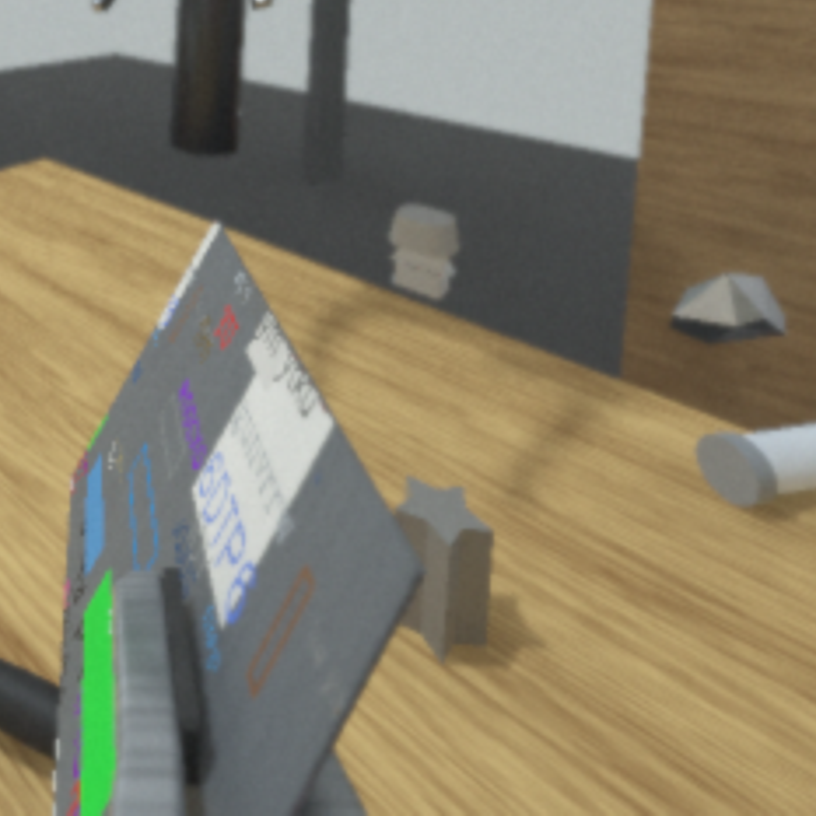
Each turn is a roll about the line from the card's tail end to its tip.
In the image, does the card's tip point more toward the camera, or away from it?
Away
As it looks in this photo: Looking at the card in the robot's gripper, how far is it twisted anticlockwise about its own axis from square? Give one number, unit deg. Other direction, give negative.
-28.6
